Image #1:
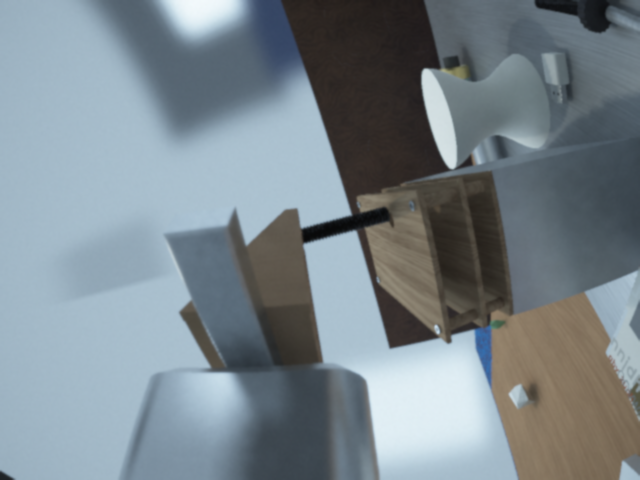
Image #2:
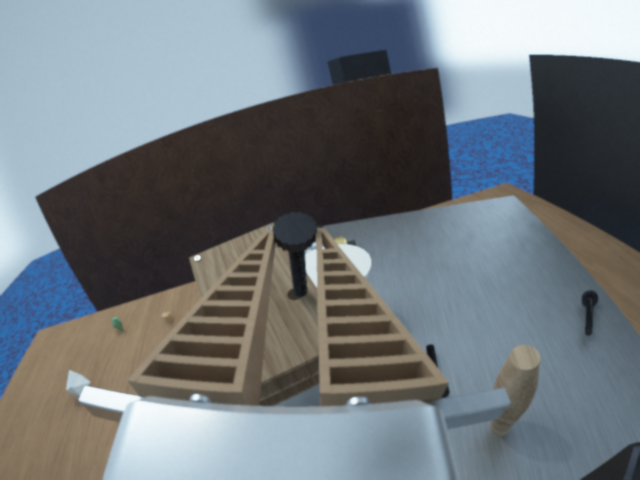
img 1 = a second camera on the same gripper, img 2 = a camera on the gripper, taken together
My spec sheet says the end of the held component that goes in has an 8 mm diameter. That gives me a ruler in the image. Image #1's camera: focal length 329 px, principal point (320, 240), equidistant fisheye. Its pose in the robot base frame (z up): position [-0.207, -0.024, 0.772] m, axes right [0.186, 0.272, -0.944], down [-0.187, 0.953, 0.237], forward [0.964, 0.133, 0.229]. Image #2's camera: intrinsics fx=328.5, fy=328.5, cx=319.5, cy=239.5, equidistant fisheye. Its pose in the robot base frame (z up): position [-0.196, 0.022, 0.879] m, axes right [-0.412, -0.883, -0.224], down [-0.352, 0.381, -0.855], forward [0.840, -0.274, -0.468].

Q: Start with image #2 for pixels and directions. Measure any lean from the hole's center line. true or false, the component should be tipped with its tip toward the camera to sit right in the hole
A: true

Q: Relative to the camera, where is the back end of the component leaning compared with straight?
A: Toward the camera

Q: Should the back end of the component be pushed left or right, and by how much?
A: Left, 4°

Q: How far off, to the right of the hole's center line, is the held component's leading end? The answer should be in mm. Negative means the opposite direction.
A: 3.3

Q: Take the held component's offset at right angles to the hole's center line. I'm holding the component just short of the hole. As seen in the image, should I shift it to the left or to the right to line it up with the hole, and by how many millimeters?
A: To the left, 3.3 mm
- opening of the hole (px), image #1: (390, 219)
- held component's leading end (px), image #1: (386, 214)
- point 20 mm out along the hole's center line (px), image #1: (351, 230)
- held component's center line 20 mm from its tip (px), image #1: (347, 224)
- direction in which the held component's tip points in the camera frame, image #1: [0.95, -0.26, 0.19]
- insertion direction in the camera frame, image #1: [0.96, -0.28, 0.07]
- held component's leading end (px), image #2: (300, 291)
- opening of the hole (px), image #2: (294, 294)
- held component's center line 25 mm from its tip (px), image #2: (297, 264)
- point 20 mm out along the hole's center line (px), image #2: (288, 270)
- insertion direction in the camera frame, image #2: [0.09, 0.71, 0.69]
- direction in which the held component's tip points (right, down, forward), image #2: [0.00, 0.65, 0.76]
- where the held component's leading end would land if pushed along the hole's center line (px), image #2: (300, 293)
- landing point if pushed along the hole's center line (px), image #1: (390, 213)

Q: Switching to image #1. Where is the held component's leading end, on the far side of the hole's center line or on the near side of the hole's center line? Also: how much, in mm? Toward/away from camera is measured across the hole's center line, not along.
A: 1.8 mm to the near side

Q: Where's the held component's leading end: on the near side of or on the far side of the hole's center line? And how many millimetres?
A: 1.8 mm to the near side
